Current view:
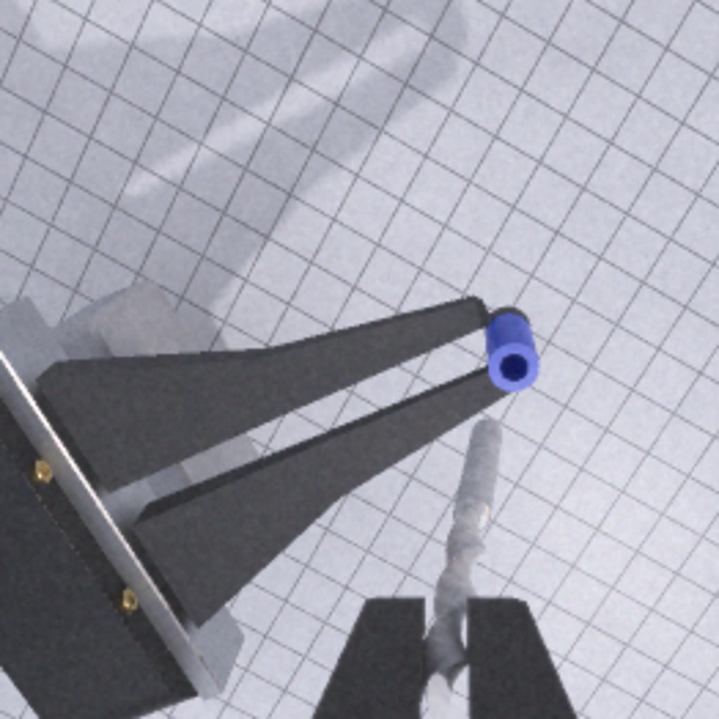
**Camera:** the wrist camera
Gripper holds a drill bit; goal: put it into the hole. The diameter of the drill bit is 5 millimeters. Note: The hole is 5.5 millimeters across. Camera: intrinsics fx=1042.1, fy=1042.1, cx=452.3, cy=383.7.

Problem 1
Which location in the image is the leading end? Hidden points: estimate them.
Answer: (487, 432)

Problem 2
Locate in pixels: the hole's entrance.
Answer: (514, 367)

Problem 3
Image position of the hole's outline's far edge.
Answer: (515, 381)

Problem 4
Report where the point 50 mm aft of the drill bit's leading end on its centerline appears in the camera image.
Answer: (460, 579)

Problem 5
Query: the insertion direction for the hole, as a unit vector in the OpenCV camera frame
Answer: [0.00, -0.35, 0.94]

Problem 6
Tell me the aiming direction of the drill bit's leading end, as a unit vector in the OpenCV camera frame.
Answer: [0.09, -0.29, 0.95]

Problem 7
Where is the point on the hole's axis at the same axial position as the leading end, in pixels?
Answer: (525, 431)

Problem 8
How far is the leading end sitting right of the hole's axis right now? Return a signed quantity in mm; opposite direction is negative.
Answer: -6

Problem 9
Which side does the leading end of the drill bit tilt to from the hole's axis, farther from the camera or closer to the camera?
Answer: farther

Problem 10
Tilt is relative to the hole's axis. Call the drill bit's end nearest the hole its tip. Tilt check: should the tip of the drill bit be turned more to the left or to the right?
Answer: left

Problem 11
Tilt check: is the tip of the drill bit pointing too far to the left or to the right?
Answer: right
